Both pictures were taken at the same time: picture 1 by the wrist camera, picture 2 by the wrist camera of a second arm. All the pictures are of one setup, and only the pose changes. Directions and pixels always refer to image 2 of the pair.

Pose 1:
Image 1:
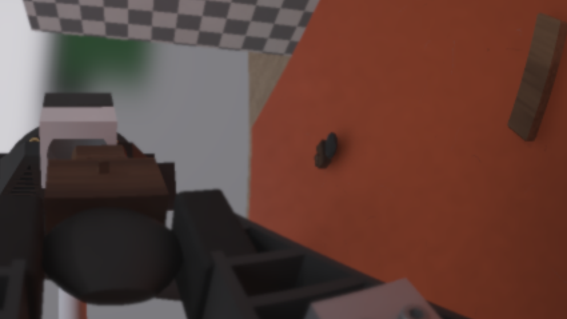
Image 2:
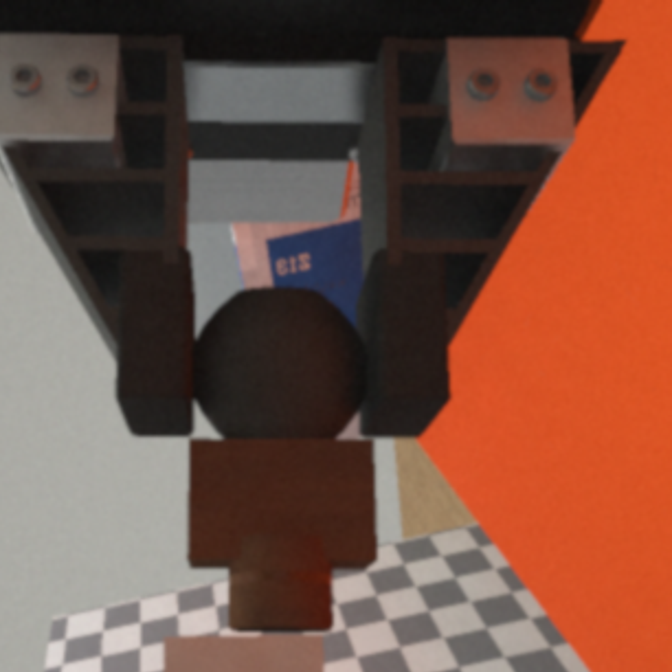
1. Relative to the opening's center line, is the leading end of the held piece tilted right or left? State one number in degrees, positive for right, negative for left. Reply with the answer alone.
-1
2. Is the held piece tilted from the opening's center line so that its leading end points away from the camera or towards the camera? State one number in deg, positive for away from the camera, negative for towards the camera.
0
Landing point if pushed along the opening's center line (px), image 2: (280, 638)

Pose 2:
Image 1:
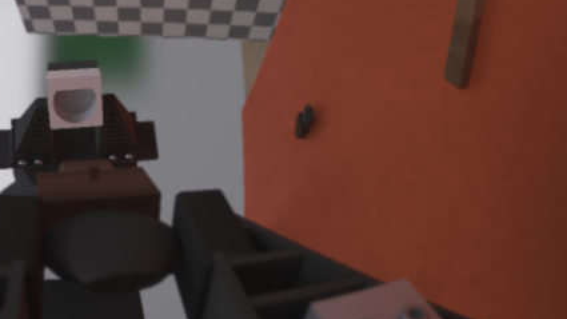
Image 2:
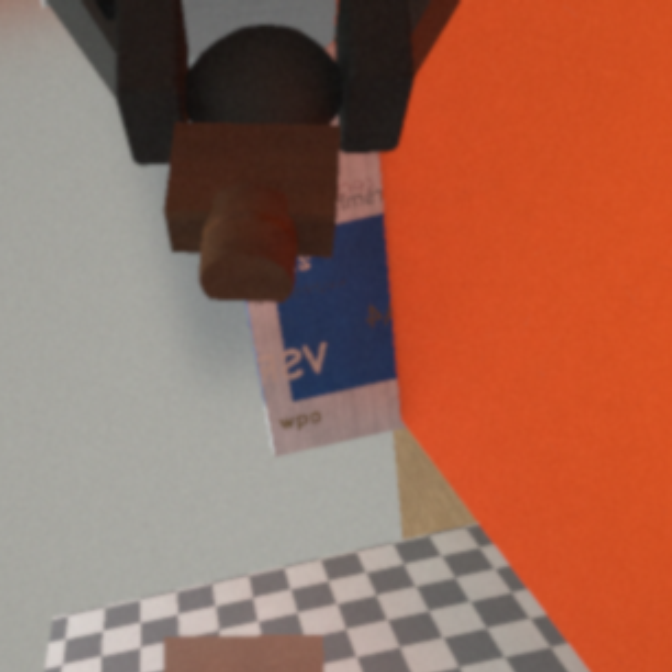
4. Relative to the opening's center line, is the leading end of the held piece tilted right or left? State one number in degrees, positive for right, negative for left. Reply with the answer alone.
-5
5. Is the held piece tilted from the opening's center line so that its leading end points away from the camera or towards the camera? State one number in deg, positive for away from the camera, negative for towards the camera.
-8
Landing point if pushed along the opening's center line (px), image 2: (252, 638)

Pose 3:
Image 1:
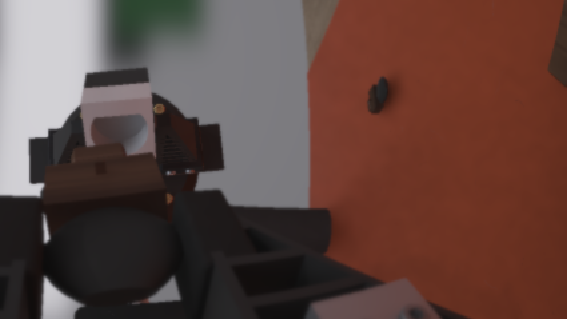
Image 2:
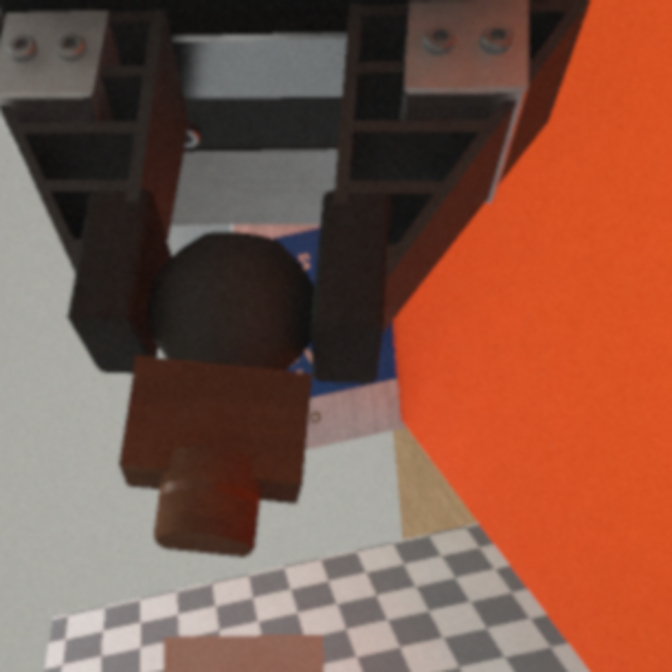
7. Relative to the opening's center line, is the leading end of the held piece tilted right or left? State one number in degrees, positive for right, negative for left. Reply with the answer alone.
-7
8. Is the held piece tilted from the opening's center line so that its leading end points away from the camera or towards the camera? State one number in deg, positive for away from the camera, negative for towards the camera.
-5
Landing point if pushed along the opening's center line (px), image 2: (204, 639)

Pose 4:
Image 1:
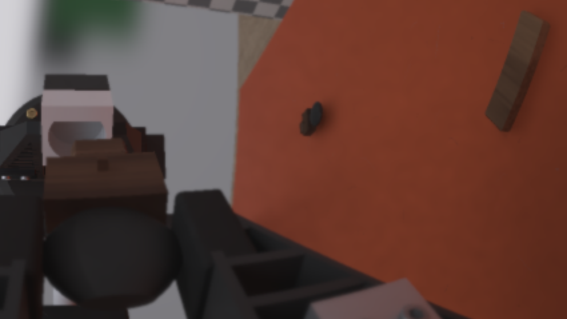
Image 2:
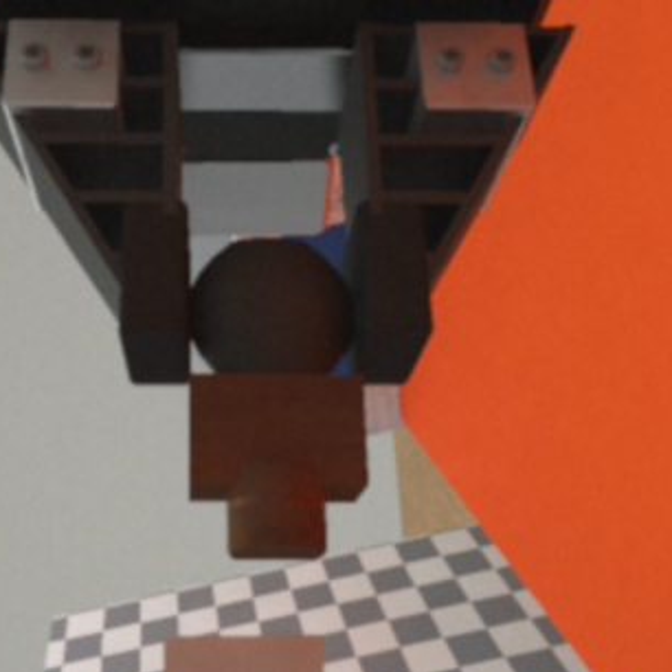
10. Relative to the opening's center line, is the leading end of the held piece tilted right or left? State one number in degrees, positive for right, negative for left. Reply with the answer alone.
0
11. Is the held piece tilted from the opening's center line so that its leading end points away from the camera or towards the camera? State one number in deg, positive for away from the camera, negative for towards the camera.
-2
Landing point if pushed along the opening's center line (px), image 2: (279, 639)

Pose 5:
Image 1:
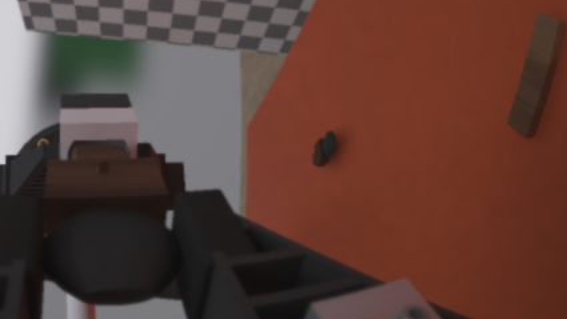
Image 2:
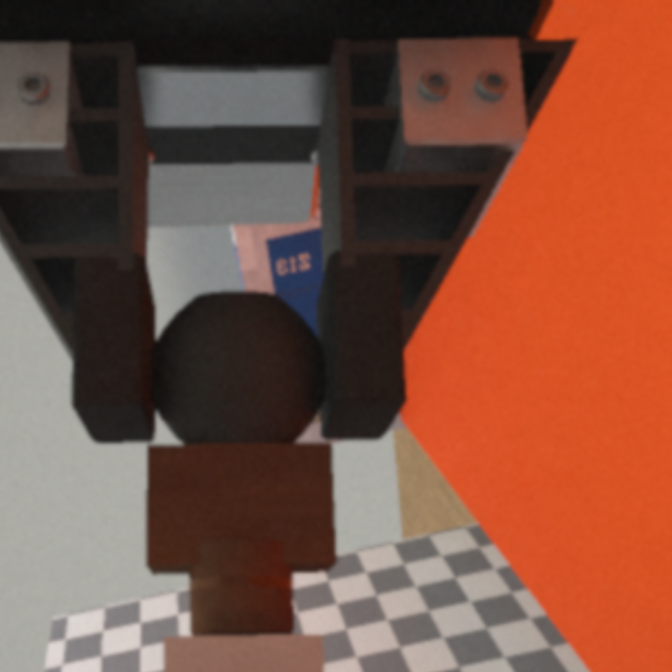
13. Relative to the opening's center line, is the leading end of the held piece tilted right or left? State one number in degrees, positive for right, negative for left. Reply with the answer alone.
0
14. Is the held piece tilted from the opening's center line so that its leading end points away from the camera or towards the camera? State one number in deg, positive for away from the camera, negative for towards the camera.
0
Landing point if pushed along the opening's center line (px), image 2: (242, 639)
